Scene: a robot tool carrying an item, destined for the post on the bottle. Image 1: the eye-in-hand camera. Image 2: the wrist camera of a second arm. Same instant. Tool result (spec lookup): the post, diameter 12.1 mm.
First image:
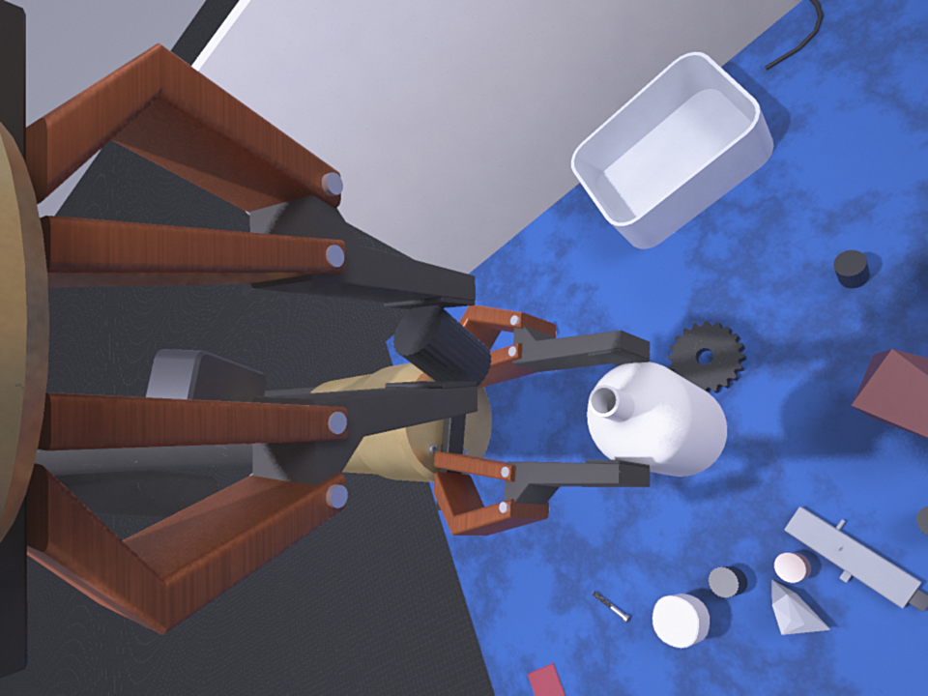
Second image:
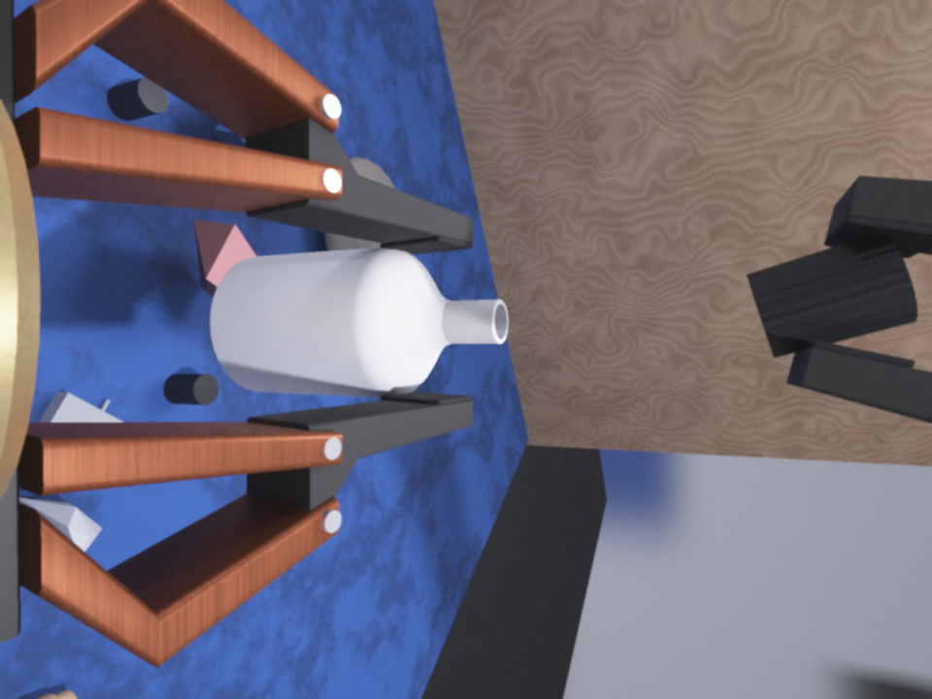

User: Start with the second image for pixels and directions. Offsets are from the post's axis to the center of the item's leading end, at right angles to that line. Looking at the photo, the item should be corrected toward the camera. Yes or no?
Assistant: No
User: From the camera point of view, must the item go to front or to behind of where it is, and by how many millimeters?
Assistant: To behind, 16.0 mm
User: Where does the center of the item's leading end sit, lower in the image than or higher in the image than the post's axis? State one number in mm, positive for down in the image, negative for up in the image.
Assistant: -0.6
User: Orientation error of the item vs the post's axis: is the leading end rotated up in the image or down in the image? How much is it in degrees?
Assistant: 17° down
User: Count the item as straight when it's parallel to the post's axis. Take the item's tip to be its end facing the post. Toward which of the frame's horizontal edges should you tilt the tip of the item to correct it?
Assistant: Toward the top edge
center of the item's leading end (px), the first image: (467, 368)
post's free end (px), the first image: (603, 400)
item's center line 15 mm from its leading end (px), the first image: (437, 344)
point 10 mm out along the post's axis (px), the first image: (591, 396)
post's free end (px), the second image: (500, 321)
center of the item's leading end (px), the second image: (760, 316)
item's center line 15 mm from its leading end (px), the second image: (842, 292)
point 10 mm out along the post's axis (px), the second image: (535, 321)
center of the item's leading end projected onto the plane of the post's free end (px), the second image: (478, 319)
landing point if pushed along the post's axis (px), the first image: (564, 401)
